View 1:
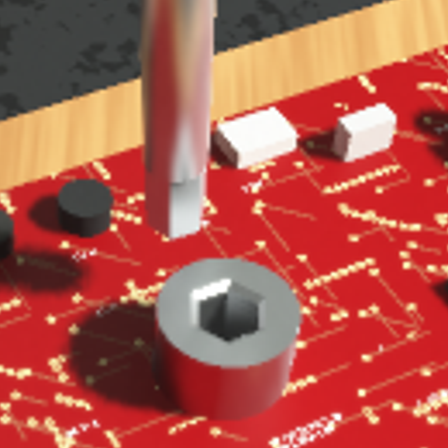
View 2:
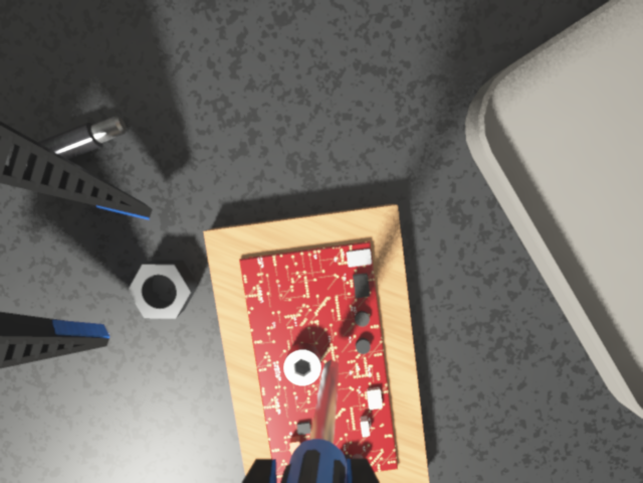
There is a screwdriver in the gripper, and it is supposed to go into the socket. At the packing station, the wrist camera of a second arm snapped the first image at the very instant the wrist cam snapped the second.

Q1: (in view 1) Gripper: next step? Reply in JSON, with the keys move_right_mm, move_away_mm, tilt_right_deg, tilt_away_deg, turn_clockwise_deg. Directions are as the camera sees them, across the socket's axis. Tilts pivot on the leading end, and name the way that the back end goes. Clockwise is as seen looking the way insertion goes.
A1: {"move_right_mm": 7.2, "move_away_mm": -11.0, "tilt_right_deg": 3, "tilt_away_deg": 6, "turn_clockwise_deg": -8}
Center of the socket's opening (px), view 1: [228, 310]
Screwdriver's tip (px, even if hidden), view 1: [175, 217]
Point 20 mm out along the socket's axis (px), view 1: [248, 175]
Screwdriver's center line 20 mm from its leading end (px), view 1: [176, 88]
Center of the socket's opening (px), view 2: [302, 367]
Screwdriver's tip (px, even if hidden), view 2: [331, 366]
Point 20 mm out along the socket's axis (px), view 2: [300, 388]
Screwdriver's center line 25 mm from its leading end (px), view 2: [328, 387]
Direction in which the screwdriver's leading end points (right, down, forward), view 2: [0.07, -0.04, 1.00]
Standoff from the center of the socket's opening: 2.5 mm
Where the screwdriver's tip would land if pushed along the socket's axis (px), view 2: [331, 364]
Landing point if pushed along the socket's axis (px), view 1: [173, 233]
